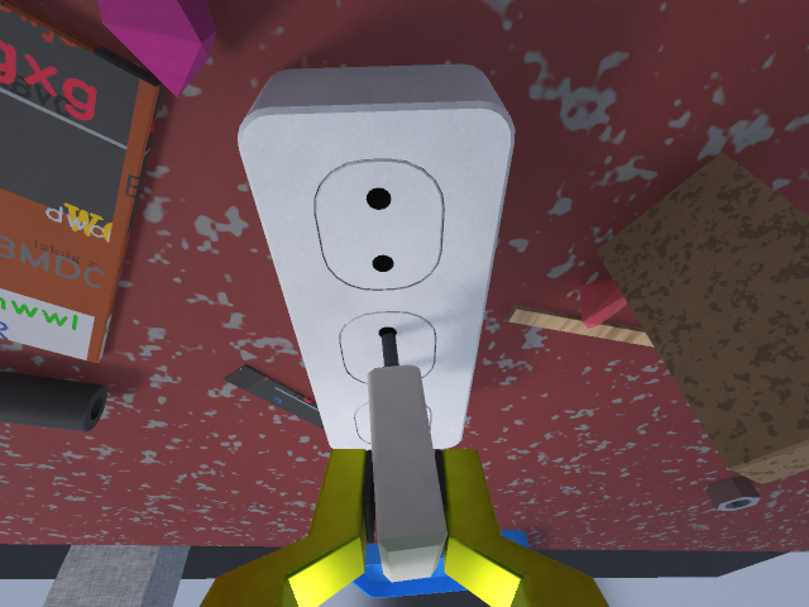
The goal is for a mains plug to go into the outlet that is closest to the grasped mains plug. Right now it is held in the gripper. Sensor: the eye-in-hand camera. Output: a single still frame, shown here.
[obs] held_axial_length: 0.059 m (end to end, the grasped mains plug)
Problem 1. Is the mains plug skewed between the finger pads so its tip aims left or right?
Left
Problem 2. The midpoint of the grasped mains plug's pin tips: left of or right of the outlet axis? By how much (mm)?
0.1 mm right
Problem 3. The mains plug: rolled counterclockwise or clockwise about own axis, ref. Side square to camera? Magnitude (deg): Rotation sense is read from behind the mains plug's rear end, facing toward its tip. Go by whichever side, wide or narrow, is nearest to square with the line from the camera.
2° clockwise
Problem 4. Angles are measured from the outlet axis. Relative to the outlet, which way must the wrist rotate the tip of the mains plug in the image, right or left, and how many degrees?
Right, 4 degrees
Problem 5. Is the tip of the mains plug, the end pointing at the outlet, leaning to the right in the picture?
No
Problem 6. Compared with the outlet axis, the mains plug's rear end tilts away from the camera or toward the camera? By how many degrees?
3° away
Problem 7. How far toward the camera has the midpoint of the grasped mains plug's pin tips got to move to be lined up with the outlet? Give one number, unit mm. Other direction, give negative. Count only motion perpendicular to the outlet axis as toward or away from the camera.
0.2
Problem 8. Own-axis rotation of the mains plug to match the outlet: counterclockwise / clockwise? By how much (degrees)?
1° counterclockwise
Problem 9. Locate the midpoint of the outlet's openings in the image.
(388, 352)
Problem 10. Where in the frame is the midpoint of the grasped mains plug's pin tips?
(389, 354)
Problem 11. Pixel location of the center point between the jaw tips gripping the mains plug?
(404, 470)
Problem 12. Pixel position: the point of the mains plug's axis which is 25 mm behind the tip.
(397, 426)
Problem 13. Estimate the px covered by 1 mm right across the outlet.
3.1
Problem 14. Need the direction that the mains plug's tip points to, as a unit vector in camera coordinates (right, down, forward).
[-0.12, -0.74, 0.67]
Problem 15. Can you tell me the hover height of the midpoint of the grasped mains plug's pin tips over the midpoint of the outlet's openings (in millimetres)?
0.8
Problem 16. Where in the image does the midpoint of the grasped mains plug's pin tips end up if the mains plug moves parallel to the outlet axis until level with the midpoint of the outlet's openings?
(389, 352)
